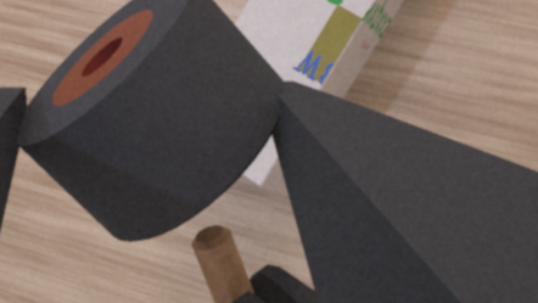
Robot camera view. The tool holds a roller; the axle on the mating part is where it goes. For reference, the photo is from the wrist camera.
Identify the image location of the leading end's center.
(196, 156)
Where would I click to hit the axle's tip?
(209, 233)
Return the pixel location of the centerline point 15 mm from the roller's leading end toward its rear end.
(128, 84)
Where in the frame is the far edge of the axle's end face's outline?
(207, 227)
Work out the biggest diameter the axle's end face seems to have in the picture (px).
30
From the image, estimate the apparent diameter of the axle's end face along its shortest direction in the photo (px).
14
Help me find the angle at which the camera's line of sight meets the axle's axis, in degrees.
62.1
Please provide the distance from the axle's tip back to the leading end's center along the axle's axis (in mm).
11.6
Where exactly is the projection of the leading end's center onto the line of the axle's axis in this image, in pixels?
(183, 166)
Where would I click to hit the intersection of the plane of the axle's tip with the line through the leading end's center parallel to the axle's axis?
(221, 222)
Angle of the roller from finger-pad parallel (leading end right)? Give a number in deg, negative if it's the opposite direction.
40.0
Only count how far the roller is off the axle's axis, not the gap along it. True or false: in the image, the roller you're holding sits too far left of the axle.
False
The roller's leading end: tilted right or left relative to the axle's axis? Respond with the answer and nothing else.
right
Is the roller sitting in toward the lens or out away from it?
out
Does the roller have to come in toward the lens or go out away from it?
in
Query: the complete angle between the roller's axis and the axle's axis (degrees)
21.2
